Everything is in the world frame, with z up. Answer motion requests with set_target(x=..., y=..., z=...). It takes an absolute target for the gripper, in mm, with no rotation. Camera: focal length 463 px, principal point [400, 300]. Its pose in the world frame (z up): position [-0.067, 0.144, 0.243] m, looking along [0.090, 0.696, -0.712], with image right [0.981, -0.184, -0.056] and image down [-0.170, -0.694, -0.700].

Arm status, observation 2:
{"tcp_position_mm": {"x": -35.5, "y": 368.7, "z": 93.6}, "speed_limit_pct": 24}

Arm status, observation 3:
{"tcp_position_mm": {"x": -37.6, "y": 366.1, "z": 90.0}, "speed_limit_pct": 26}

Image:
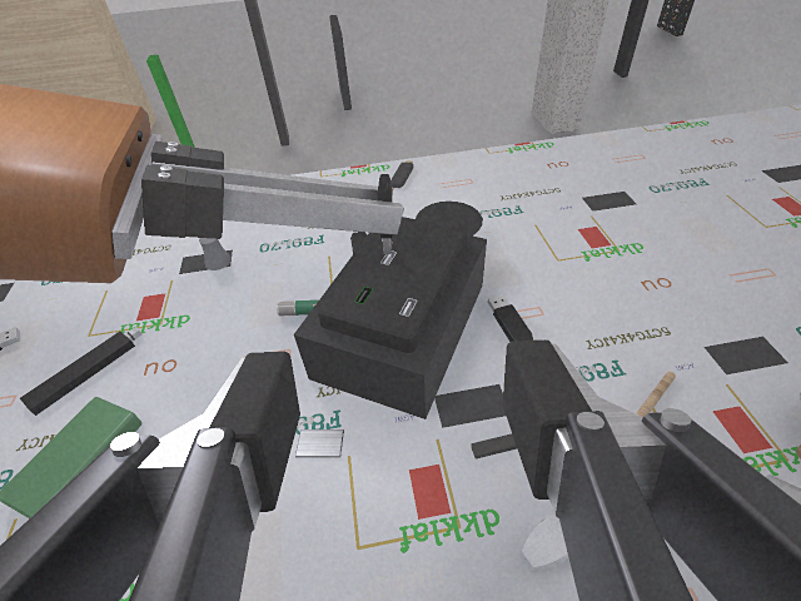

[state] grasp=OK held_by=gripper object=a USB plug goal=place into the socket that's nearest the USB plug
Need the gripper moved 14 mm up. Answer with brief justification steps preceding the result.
Now at {"x": -37.6, "y": 366.1, "z": 90.0}
Move by {"x": 0.0, "y": 0.0, "z": 14.0}
x: -37.6 + 0.0 = -37.6
y: 366.1 + 0.0 = 366.1
z: 90.0 + 14.0 = 104.0
=> set_target(x=-37.6, y=366.1, z=104.0)

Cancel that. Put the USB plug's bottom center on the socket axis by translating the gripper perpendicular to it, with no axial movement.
set_target(x=-37.6, y=366.1, z=90.0)
